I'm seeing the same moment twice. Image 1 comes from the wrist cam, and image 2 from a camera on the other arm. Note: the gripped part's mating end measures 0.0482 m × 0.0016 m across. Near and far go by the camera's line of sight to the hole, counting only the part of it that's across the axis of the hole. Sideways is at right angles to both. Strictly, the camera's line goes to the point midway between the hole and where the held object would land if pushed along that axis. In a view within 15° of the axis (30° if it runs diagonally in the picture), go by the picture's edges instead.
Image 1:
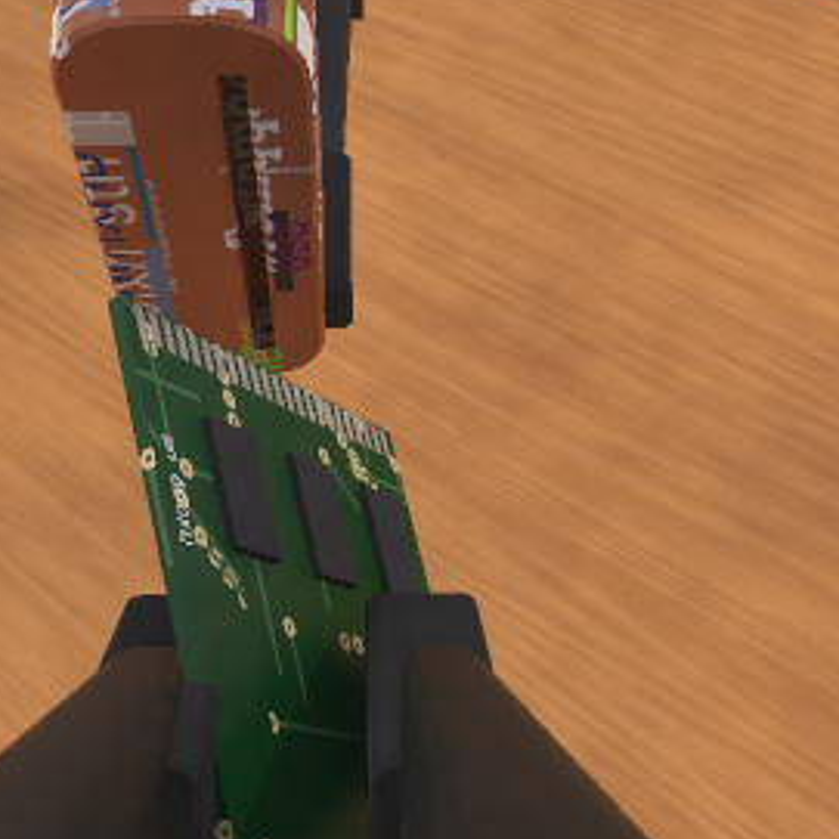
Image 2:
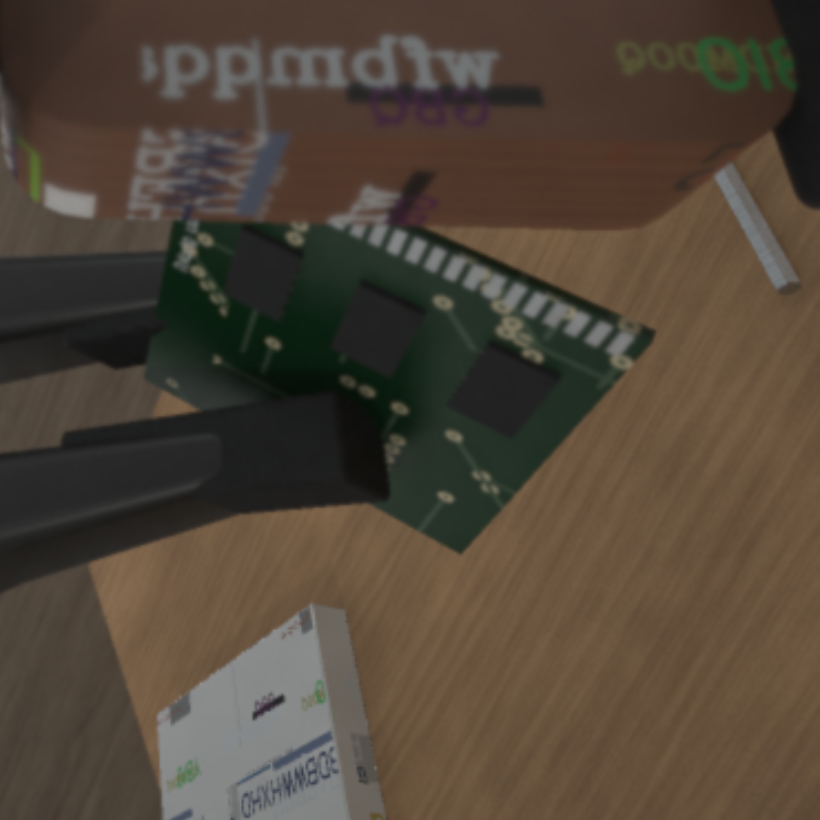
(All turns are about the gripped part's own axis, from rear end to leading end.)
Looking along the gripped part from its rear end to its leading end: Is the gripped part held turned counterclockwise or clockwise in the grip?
counterclockwise
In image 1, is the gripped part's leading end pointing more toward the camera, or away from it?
away
